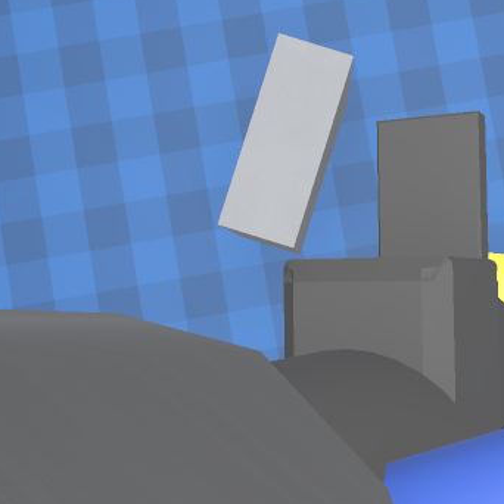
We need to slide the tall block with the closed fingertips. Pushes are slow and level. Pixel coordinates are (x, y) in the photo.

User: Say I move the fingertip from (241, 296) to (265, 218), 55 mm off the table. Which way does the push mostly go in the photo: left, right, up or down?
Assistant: up

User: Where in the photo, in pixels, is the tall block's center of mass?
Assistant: (290, 156)

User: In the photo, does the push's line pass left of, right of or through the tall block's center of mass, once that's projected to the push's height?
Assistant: Through it

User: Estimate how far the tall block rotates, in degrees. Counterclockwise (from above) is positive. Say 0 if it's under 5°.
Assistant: 0
